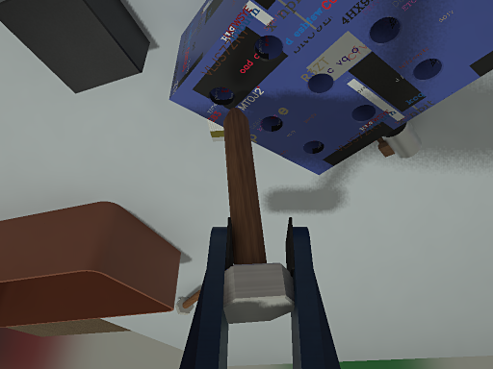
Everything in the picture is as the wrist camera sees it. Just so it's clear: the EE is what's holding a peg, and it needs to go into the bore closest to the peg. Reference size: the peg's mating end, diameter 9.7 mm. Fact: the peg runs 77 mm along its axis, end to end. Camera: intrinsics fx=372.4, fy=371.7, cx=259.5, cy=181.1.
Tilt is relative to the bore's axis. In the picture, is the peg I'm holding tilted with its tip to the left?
Yes

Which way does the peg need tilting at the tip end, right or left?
Right

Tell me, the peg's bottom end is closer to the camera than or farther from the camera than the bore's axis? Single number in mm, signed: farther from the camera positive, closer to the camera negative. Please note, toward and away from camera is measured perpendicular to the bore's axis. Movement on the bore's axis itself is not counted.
-1.6

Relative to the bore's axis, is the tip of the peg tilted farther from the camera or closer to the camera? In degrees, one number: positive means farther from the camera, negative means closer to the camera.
+1.7

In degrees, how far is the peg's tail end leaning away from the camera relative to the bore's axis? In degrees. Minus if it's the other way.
-1.7

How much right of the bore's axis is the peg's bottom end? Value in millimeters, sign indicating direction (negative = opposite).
+5.5

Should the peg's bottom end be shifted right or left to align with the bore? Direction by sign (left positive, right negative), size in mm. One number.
+5.5

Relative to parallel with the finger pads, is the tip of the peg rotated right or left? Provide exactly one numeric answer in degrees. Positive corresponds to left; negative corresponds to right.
+6.3
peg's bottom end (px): [234, 111]
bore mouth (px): [221, 97]
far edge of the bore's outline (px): [221, 106]
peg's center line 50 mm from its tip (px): [246, 225]
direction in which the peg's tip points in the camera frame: [-0.11, -0.82, 0.56]
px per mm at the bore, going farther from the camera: 1.8
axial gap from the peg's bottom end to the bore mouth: 8.9 mm
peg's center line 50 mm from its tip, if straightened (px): [229, 227]
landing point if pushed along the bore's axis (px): [235, 95]
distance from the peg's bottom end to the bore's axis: 5.8 mm
